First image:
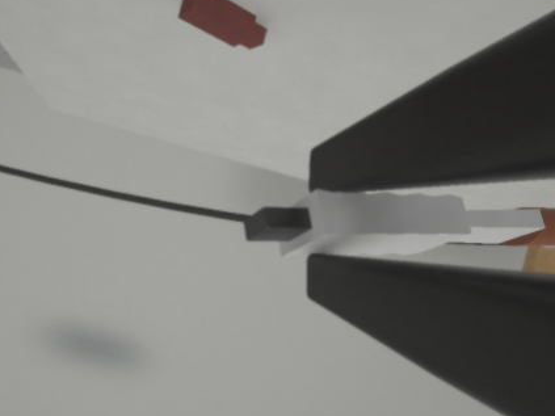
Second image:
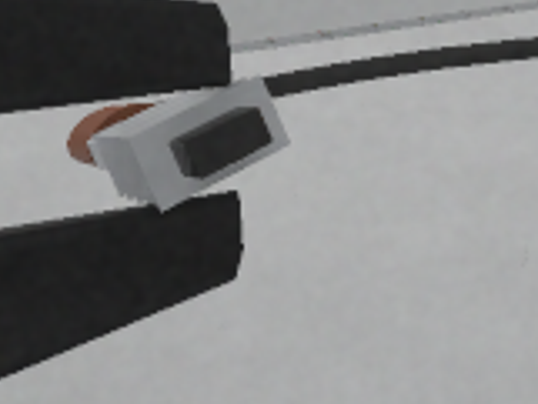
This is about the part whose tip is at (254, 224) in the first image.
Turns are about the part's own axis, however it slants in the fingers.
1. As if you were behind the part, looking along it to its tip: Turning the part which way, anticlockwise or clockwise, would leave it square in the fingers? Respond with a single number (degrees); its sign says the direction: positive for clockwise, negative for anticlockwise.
-19.5

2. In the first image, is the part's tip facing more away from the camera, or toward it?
Toward

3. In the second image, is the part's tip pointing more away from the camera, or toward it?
Toward

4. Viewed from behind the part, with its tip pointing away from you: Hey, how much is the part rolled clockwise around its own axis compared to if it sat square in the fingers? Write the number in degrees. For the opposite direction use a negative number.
19.5
